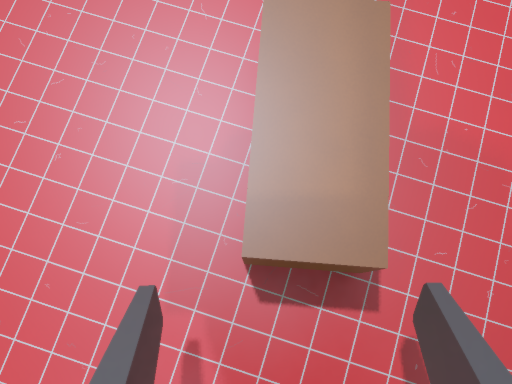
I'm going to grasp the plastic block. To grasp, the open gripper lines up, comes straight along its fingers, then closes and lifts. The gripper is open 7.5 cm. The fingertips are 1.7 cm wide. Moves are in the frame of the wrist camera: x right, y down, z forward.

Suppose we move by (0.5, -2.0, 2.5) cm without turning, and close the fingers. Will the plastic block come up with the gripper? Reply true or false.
true

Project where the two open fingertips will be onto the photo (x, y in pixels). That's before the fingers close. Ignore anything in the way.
(191, 225) and (406, 223)

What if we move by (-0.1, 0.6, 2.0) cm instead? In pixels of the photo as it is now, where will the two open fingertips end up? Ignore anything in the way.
(169, 304) and (392, 302)

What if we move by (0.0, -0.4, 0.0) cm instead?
(159, 288) and (418, 286)

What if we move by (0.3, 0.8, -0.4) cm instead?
(169, 332) and (434, 329)
